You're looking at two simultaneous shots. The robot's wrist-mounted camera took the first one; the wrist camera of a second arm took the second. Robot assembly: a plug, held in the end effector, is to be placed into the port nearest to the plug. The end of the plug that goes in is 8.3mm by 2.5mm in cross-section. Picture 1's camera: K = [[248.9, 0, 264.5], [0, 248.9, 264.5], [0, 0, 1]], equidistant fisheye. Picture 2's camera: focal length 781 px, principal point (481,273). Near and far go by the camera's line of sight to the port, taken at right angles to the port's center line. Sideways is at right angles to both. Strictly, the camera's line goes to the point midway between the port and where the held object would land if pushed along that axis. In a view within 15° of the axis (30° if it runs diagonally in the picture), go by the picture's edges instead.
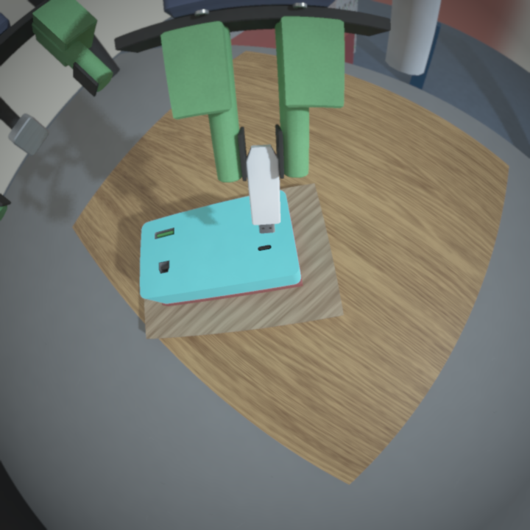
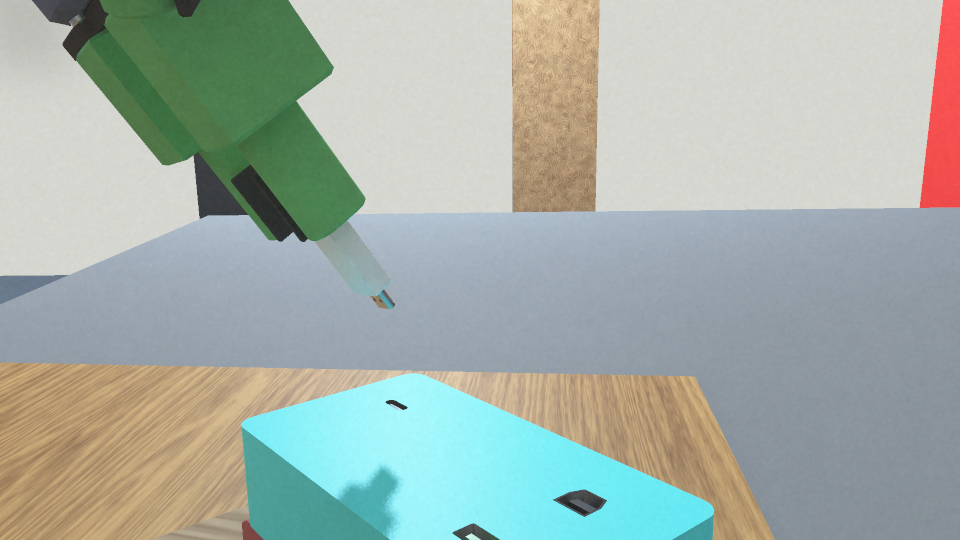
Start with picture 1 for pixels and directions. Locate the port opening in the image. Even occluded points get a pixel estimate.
(264,247)

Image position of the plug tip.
(267,232)

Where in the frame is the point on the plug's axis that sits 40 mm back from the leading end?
(261,158)

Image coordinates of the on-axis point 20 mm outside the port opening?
(258,236)

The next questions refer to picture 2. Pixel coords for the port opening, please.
(396,404)

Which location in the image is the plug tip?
(387,306)

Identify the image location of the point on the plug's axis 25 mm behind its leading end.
(336,238)

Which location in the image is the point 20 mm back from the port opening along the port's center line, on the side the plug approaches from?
(393,338)

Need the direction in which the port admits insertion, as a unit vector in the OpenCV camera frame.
[0.01, 0.97, 0.22]

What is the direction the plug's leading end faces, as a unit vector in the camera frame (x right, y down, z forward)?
[0.51, 0.76, 0.40]

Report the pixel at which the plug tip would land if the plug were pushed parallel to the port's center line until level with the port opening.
(391,397)

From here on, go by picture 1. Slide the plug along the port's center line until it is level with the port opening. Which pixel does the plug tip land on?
(274,249)

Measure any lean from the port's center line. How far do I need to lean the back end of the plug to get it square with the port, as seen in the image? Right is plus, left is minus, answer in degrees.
-17°

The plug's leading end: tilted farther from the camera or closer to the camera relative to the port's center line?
Closer

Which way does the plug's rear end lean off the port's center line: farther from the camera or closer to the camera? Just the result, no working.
Farther

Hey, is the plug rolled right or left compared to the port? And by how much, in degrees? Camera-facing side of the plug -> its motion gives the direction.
Left, 2°

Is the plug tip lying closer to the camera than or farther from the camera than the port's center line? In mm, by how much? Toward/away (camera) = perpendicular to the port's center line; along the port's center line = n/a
Closer, 3.7 mm

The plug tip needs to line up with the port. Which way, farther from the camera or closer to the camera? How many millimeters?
Farther, 3.7 mm

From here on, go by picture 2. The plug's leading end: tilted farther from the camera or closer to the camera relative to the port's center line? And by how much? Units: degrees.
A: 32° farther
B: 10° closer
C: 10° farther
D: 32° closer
C

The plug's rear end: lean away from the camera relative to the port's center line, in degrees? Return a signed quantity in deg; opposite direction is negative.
-10

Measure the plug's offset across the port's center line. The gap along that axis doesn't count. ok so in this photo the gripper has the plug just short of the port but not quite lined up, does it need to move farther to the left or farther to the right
farther to the right

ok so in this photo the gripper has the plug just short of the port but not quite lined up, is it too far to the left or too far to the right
too far to the left

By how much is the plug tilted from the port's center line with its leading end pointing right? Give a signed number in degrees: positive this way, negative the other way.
32

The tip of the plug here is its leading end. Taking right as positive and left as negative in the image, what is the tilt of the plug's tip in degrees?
32°
